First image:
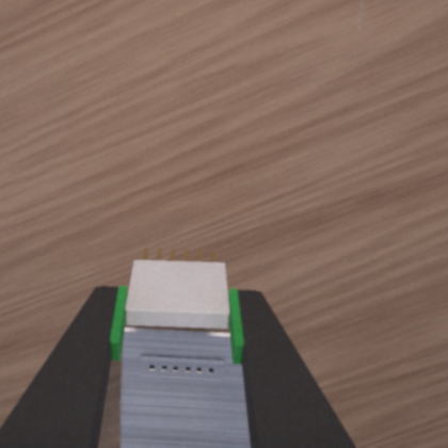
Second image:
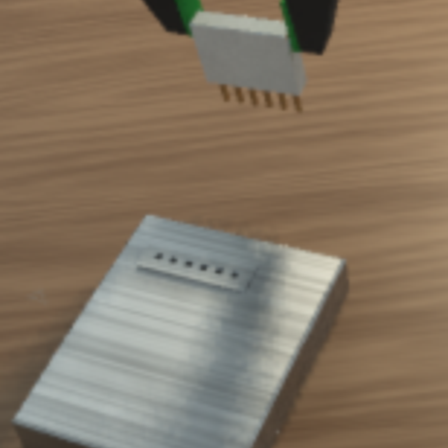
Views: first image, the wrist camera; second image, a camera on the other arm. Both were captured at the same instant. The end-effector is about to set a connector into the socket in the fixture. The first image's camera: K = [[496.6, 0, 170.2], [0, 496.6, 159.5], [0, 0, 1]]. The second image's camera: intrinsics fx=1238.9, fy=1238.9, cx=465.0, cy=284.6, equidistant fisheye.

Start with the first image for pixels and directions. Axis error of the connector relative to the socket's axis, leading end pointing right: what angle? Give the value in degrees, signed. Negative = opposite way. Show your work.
Leading end at [180, 250]
20 mm back along its center line: [177, 302]
If it were straight, that would be at [179, 290]
The difference has a component of 1.3 px left
At about 4.51 px/mm, that's 1.3 / 4.51 = 0.3 mm
Its rear end leans asin(0.3 / 20) = 1° that way, so its leading end points right
=> 1
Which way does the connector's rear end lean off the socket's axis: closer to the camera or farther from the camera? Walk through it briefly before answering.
If it were straight, the connector would be seen about 26° from end-on
It's seen about 34° from end-on
Its rear end leans 34 - 26 = 8° farther from the camera, so its leading end points closer to the camera
=> farther
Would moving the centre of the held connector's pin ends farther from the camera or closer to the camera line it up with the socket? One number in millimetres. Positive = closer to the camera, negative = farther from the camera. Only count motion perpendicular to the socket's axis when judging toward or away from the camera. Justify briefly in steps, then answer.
The first image: leading end at [180, 250], socket at [181, 369]
The second image: leading end at [262, 105], socket at [195, 265]
Let g be the gap along the axis, d the offset away from the first image's camera, and s the offset to the right in the first image
s ≈ -0.9 mm
In the first image it looks -28.2 mm out along the axis: 0.62 g + 0.79 d = -28.2
In the second image it looks 31.2 mm out along the axis: 0.7 g - 0.6 d - 0.39 s = 31.2
Solving: g = 8.1 mm, d = -42.0 mm
=> -42.0
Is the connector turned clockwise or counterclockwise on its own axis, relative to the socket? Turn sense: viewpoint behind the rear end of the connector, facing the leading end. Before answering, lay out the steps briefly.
Across its leading end, its midline runs from [144, 249] to [215, 252]
Matched to the socket, that would run from [144, 248] to [215, 252]
So it's rolled about 2° counterclockwise
=> counterclockwise
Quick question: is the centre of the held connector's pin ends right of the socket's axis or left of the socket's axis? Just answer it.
left
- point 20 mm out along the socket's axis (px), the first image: [181, 420]
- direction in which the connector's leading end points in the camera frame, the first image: [0.04, -0.41, 0.91]
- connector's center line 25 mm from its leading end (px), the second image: [241, 24]
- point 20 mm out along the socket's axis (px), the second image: [179, 193]
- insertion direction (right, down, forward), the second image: [0.00, 0.67, 0.74]
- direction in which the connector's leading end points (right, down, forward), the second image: [0.06, 0.56, 0.83]
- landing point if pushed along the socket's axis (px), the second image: [266, 132]
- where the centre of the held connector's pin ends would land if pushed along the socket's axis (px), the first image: [180, 238]
